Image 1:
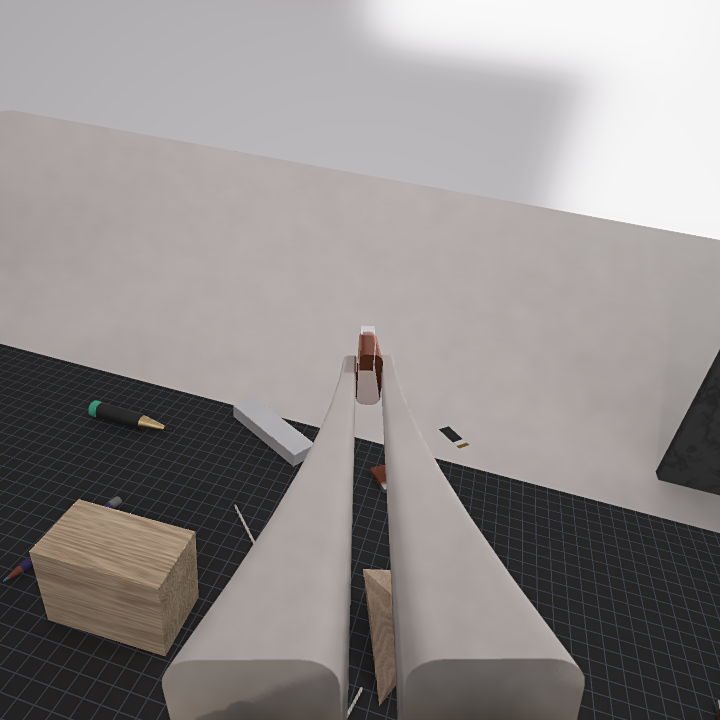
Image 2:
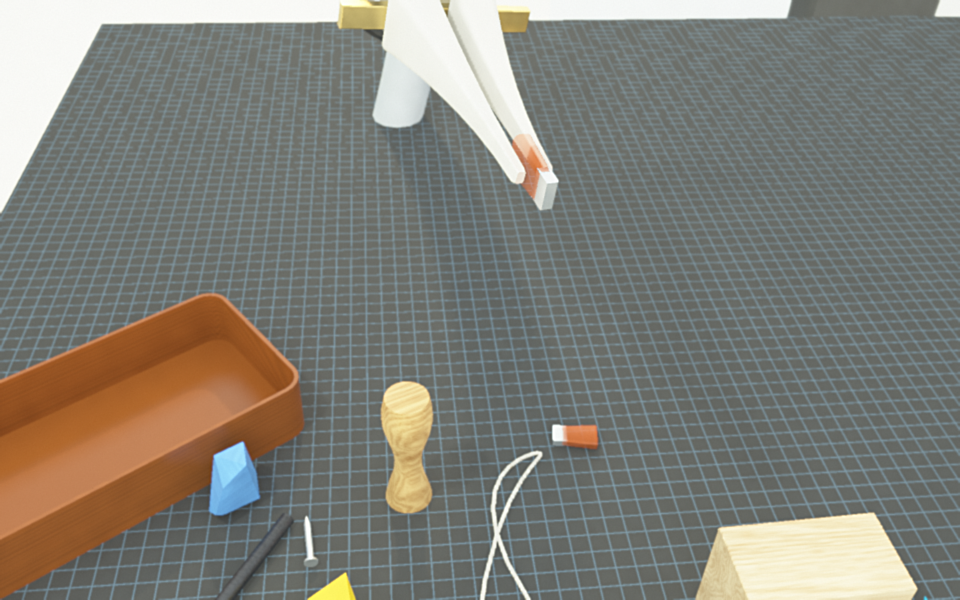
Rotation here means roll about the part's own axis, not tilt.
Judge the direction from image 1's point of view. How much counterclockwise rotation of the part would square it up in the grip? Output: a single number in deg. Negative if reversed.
4
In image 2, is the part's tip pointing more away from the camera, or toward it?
Toward
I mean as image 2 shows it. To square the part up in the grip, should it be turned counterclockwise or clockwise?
Clockwise
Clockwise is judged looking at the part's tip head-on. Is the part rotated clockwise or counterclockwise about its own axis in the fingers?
Counterclockwise
